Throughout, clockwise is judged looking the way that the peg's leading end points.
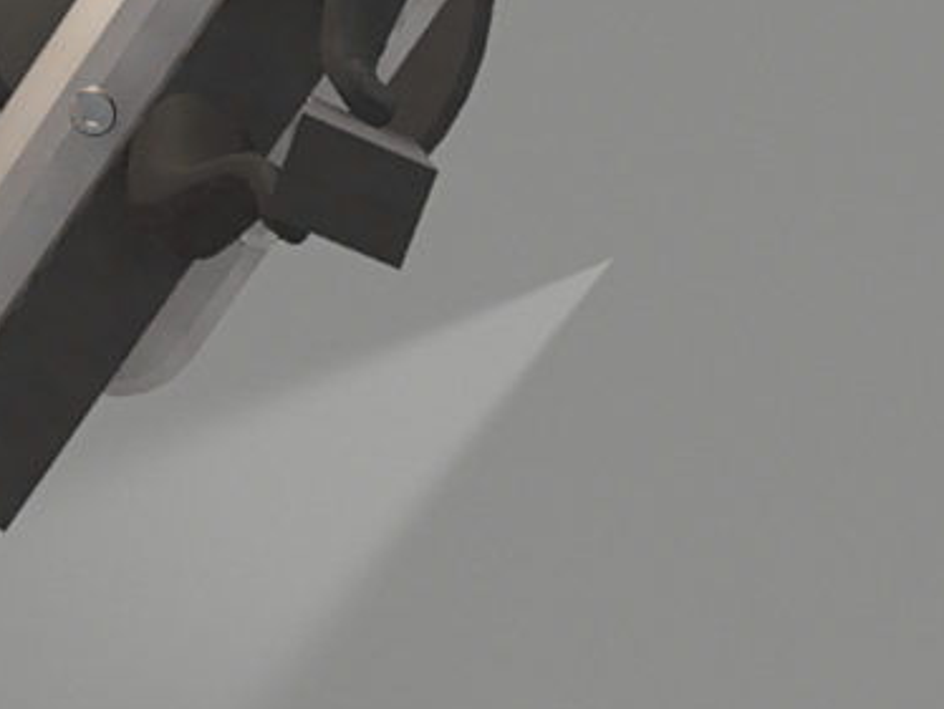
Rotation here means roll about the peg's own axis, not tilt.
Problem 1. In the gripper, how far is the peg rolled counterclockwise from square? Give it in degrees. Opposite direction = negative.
-14.1
